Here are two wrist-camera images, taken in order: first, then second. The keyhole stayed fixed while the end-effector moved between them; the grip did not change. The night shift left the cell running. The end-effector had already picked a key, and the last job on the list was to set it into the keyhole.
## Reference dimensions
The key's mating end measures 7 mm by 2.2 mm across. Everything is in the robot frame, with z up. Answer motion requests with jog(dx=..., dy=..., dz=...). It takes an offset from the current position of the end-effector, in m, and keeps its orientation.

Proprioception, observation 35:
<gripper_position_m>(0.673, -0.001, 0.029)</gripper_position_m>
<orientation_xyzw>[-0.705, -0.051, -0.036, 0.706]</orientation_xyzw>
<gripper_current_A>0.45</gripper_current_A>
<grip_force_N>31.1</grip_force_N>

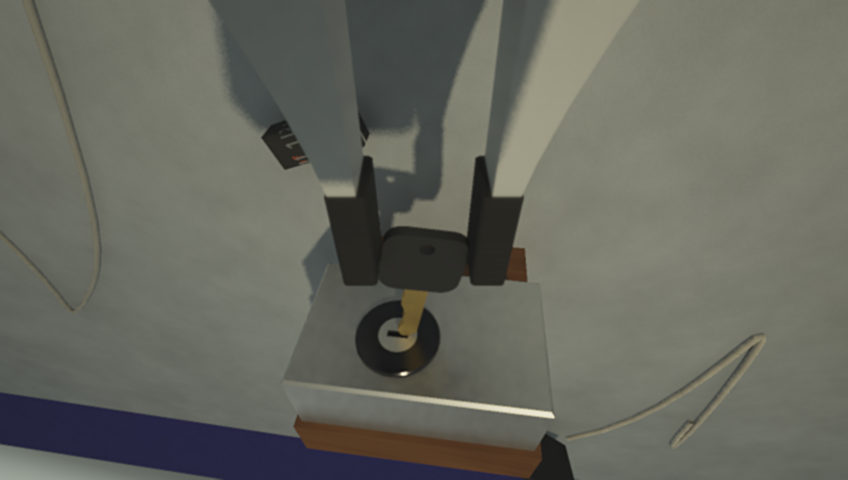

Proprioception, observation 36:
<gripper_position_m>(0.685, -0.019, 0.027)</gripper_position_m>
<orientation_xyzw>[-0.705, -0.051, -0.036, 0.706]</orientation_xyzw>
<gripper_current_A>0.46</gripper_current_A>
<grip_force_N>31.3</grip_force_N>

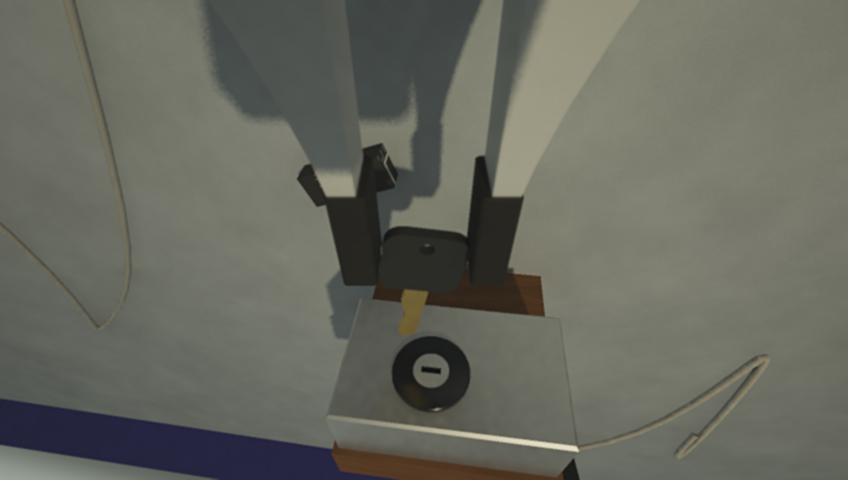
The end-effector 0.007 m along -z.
jog(dx=0.000, dy=0.000, dz=-0.007)

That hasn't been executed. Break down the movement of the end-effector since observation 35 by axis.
(0.012, -0.018, -0.002)

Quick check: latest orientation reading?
[-0.705, -0.051, -0.036, 0.706]
